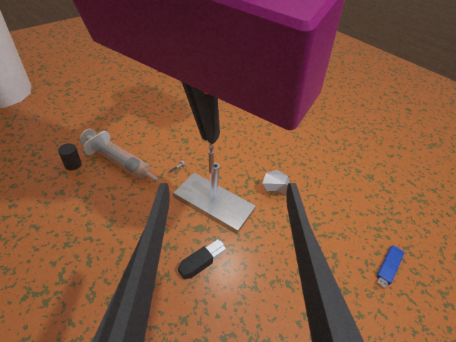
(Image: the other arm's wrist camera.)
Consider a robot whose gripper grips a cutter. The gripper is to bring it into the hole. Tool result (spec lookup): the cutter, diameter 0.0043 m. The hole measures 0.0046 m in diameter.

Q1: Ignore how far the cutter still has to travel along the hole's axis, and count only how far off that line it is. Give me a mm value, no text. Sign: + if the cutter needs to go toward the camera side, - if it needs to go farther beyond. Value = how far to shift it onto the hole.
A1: -9.1
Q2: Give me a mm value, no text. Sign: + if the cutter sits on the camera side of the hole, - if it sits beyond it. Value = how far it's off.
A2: 9.1
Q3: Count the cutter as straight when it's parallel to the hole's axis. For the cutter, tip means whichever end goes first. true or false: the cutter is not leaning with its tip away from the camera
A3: false
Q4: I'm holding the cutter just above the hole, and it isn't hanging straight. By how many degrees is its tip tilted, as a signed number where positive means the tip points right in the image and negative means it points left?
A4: 2°
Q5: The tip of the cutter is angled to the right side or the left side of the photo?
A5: It is angled to the right side.
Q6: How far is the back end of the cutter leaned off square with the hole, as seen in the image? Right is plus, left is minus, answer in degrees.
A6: -2°
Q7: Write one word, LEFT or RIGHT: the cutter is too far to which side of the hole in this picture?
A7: LEFT
